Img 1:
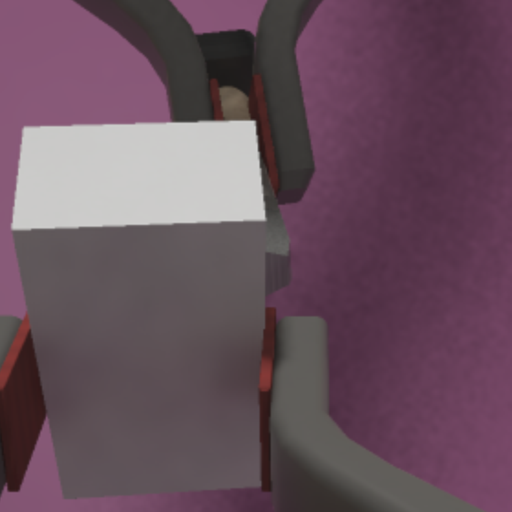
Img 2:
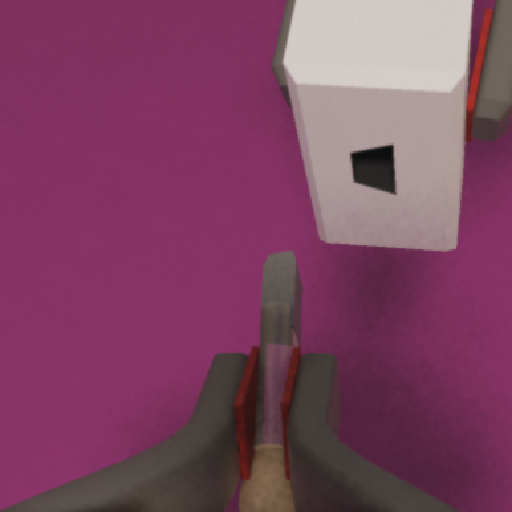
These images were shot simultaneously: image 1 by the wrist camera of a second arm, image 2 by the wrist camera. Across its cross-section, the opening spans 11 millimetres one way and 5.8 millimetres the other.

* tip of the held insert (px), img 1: (274, 272)
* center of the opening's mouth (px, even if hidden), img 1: (160, 248)
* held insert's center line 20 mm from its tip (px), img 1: (247, 185)
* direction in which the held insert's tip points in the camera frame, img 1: [0.22, 0.59, -0.77]
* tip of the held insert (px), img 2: (283, 260)
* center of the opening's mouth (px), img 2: (373, 169)
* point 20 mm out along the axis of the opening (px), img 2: (354, 300)
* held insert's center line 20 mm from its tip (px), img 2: (277, 396)
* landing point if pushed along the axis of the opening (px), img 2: (292, 213)
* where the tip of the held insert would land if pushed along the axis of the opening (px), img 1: (279, 321)
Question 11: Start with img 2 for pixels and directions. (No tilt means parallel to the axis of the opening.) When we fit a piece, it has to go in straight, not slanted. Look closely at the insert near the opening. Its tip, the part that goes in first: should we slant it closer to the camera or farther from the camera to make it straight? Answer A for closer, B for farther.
B
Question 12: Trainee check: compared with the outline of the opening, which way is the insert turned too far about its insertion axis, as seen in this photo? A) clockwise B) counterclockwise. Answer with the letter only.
A
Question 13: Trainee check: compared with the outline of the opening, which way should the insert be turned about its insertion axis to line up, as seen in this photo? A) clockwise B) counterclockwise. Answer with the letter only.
B
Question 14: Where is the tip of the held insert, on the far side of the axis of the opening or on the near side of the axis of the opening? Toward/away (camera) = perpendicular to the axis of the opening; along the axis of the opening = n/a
far side
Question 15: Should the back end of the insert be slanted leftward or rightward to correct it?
It should be slanted leftward.
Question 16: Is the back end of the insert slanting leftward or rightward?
It slants rightward.
